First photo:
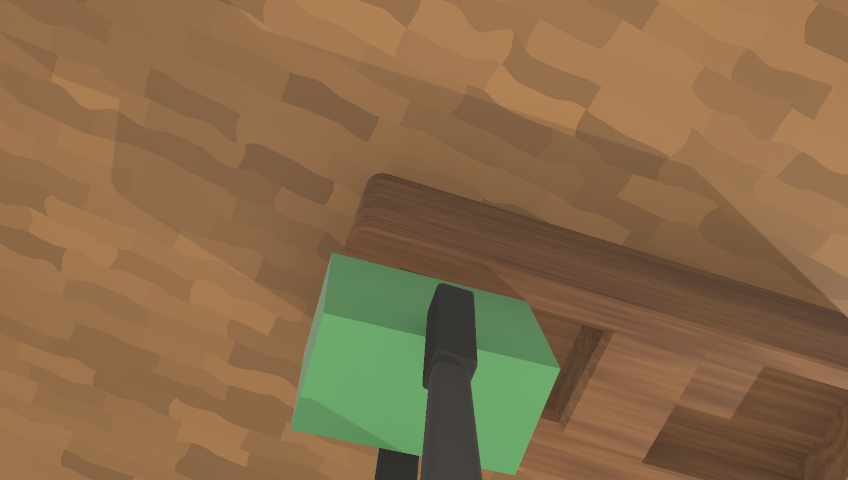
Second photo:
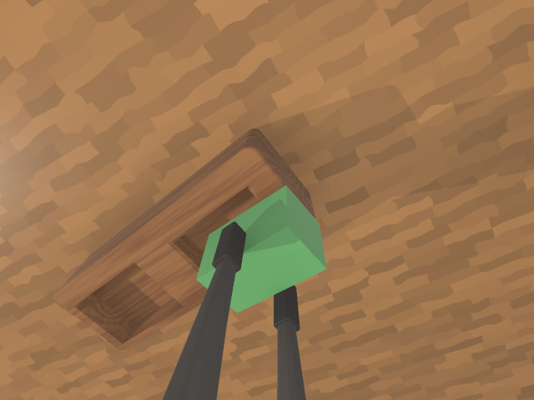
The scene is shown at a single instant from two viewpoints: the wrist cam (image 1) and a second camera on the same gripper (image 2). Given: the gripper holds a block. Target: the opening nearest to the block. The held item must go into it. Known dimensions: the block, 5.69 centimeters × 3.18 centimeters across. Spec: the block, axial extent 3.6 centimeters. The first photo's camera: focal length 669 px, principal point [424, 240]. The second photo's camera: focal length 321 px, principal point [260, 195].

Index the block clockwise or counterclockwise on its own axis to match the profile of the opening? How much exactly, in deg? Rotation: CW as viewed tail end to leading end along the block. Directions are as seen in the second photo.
0 degrees

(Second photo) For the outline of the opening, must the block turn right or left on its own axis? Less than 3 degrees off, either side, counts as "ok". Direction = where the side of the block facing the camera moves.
ok

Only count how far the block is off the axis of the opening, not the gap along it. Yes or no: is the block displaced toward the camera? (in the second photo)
Yes

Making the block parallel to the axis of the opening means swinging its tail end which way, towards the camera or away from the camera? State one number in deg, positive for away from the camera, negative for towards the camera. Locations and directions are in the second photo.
-8

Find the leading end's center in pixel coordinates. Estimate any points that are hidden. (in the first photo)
[415, 326]

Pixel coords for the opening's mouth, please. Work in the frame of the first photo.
[485, 355]

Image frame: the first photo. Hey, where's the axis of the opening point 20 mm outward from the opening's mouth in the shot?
[488, 397]

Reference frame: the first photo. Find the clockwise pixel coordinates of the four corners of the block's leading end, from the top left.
[332, 252], [527, 301], [491, 394], [304, 352]

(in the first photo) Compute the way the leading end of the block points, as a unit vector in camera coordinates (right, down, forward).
[-0.07, -0.35, 0.93]

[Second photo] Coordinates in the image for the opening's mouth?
[228, 238]

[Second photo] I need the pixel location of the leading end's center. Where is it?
[262, 229]

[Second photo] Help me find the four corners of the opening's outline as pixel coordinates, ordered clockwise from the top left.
[172, 244], [248, 190], [285, 233], [210, 281]

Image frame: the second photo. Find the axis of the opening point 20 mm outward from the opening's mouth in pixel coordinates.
[223, 258]

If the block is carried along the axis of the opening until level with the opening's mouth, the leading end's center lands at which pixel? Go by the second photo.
[263, 225]

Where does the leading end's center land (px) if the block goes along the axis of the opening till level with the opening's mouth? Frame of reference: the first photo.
[416, 318]
